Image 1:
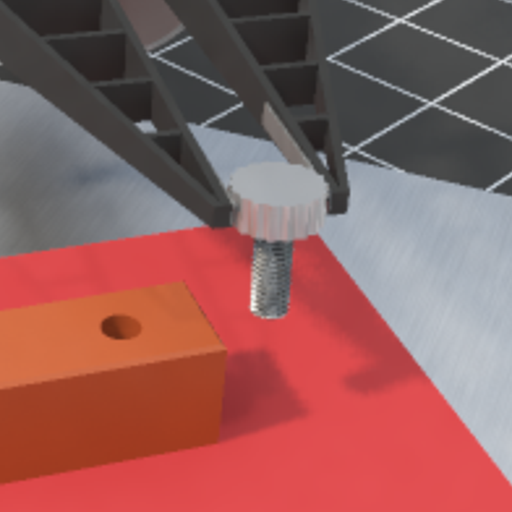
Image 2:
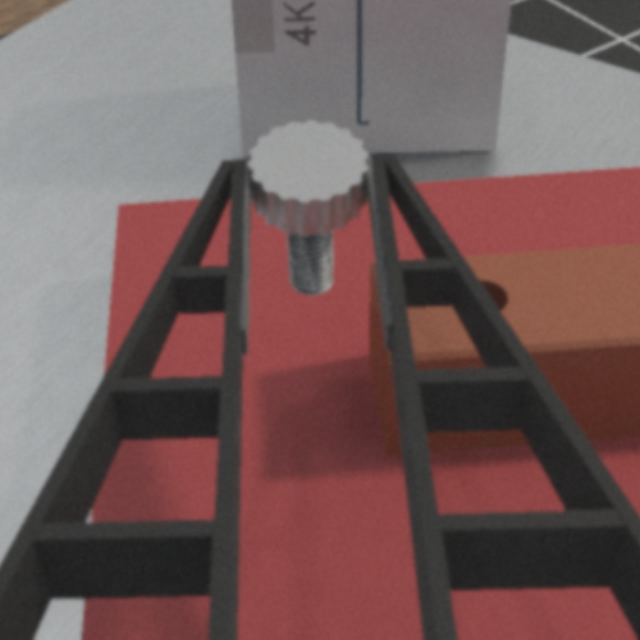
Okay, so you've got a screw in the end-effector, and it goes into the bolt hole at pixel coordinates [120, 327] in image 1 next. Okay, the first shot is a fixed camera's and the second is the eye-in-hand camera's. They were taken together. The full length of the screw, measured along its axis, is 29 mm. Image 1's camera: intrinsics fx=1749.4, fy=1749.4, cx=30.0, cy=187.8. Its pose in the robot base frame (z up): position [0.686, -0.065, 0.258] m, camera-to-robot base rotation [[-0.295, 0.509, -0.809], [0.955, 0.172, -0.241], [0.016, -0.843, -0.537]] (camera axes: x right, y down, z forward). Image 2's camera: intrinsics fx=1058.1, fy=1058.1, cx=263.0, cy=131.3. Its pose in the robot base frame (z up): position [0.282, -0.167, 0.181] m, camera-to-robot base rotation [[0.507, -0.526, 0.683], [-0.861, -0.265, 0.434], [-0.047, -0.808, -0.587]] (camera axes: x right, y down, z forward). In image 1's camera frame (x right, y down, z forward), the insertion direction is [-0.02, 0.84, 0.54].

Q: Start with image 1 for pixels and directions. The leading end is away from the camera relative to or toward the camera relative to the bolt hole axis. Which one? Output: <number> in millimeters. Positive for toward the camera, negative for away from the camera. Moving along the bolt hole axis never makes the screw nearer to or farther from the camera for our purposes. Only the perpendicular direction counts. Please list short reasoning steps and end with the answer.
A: Image 1: leading end at (269, 310), bolt hole at (120, 327)
Image 2: leading end at (311, 279), bolt hole at (483, 296)
Let g be the gap along the axis, d the offset away from image 1's camera, and s the offset to the right in image 1
s ≈ 29.2 mm
In image 1 it looks 5.2 mm out along the axis: 0.8 g + 0.6 d - 0.03 s = 5.2
In image 2 it looks -1.1 mm out along the axis: 0.71 g - 0.69 d + 0.09 s = -1.1
Solving: g = 2.0 mm, d = 7.5 mm
Final answer: -7.5
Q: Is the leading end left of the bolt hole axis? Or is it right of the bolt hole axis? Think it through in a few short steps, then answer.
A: Leading end at (269, 310), bolt hole at (120, 327)
Gap along the axis ≈ 2.2 mm
Pushed straight in, it lands at (268, 318)
Its miss has a component of 146.1 px right
Scale that way ≈ 5.01 px/mm
Offset = 146.1 / 5.01 = 29.2 mm
Final answer: Right
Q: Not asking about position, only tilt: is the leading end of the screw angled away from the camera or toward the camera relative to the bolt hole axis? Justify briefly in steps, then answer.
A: Leading end at (269, 310)
20 mm back along its center line: (275, 222)
If it were straight, that would be at (278, 227)
The difference has a component of 4.4 px away from the camera
At about 2.81 px/mm, that's 4.4 / 2.81 = 1.6 mm
Its upper end leans asin(1.6 / 20) = 5° that way, so its leading end points toward the camera
Final answer: Toward
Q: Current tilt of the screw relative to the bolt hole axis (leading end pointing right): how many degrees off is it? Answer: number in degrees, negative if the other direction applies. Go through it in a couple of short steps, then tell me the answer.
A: Leading end at (269, 310)
20 mm back along its center line: (275, 222)
If it were straight, that would be at (278, 227)
The difference has a component of 3.1 px left
At about 5.17 px/mm, that's 3.1 / 5.17 = 0.6 mm
Its upper end leans asin(0.6 / 20) = 2° that way, so its leading end points right
Final answer: 2
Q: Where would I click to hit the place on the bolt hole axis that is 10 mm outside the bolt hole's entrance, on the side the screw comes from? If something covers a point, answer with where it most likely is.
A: (123, 286)
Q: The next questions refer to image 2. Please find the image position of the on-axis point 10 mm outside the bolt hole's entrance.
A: (488, 254)
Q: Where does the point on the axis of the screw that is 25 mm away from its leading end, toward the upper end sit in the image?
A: (308, 176)
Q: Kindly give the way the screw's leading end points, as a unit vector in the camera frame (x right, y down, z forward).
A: [0.05, 0.76, 0.65]
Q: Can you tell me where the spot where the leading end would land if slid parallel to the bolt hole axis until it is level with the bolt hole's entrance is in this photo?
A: (311, 288)
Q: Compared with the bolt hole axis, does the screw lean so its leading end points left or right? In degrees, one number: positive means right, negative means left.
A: -1
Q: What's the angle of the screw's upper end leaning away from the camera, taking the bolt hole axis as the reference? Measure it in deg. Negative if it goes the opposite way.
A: -5
